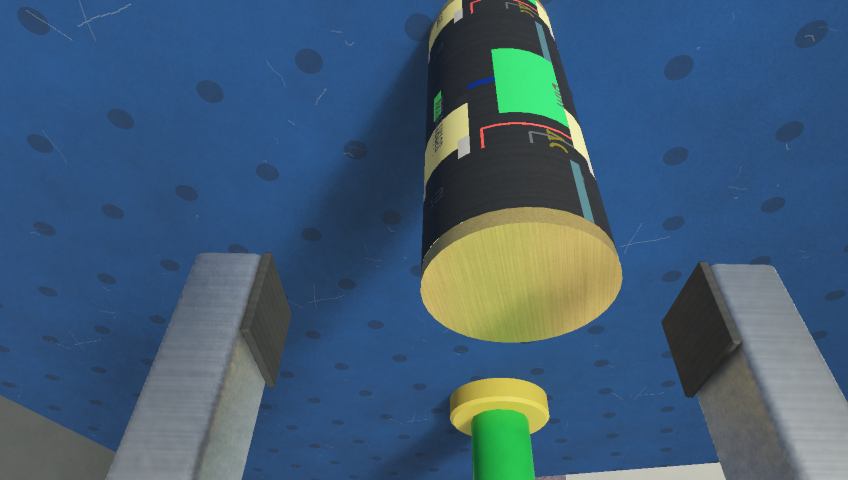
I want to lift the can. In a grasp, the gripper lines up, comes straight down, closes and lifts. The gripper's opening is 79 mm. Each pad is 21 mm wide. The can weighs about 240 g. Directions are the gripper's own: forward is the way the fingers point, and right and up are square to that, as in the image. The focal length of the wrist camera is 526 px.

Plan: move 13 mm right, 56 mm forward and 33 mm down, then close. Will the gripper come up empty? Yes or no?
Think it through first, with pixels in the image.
Open fingertips: (380, 207) and (629, 212)
Their height above the table: 99 mm
Way in: clear.
The fingers overlap it by 35 mm from their tips.
Width at the pads: 52 mm
Once gripped, the pads press on it head-on.
Weight: about 240 g
Center of mass: (500, 137), 4 mm horizontally from the middle of where it's gripped
The pads can hold that.
Answer: No

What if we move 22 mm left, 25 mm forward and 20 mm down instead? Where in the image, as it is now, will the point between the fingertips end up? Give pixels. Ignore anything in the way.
(382, 255)

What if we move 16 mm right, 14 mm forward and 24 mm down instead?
(532, 303)

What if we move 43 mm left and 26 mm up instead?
(229, 189)
